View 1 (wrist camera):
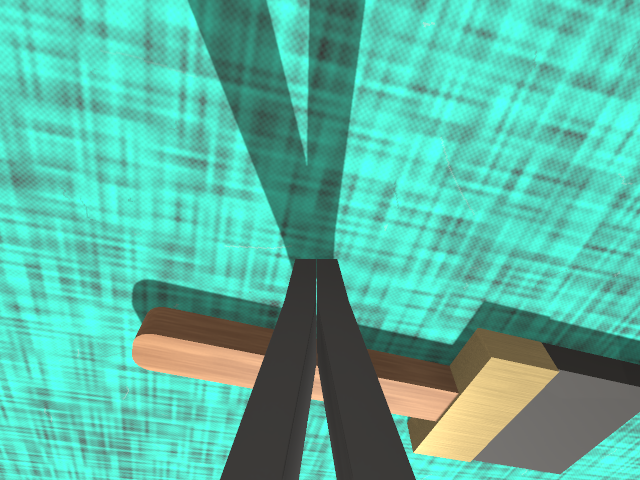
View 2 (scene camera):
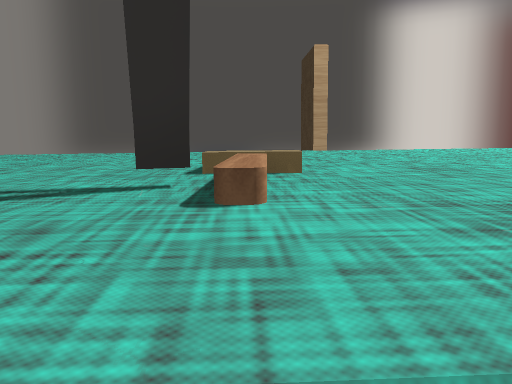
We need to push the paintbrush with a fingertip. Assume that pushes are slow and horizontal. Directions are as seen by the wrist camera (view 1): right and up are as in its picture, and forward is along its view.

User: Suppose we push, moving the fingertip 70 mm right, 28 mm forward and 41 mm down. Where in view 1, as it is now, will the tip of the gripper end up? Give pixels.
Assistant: (506, 390)

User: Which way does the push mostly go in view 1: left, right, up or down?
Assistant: right

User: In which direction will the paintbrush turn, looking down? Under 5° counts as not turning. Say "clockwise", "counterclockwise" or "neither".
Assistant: clockwise

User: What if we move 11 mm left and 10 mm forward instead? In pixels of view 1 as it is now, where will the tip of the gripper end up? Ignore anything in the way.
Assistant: (281, 286)
